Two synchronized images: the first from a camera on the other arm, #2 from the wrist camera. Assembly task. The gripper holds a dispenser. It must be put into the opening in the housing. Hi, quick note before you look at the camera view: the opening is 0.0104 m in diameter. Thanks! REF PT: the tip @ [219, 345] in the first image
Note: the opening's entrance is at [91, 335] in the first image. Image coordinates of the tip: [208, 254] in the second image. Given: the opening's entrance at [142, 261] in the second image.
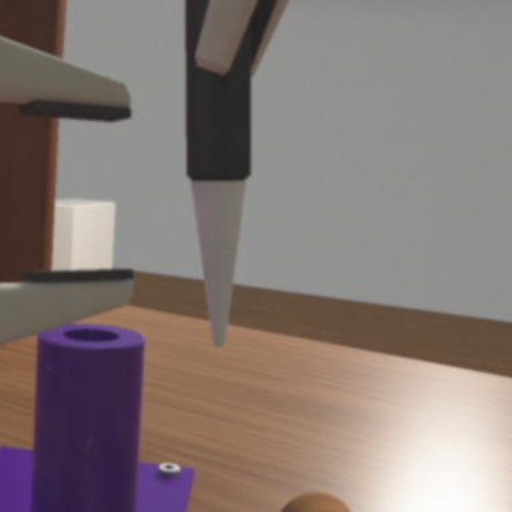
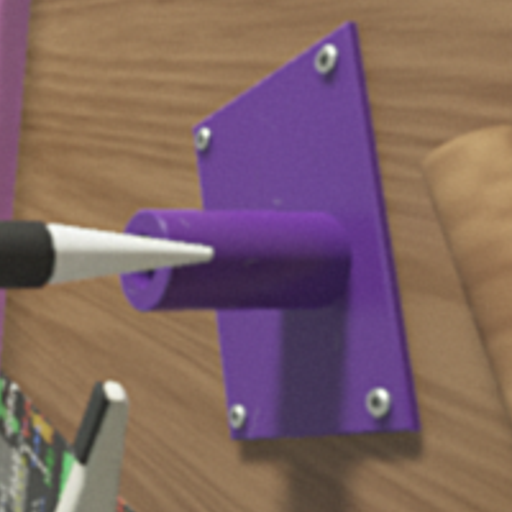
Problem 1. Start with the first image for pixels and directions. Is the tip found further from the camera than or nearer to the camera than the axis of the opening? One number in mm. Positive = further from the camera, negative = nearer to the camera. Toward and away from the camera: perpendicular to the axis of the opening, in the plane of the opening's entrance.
-7.3
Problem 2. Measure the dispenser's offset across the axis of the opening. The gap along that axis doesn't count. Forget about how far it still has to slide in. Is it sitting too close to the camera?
Yes
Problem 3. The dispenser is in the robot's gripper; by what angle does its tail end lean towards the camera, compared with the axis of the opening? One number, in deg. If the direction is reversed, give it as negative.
-1
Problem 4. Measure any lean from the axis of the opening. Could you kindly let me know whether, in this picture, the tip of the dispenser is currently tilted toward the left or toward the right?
The tip is tilted toward the right.
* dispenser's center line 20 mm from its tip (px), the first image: [218, 230]
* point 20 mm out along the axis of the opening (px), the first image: [96, 226]
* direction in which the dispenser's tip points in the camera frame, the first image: [0.02, 0.99, 0.11]
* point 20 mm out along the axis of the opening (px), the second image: [46, 261]
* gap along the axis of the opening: 1.3 mm
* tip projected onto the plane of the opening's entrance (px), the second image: [215, 254]
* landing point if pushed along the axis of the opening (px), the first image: [218, 352]
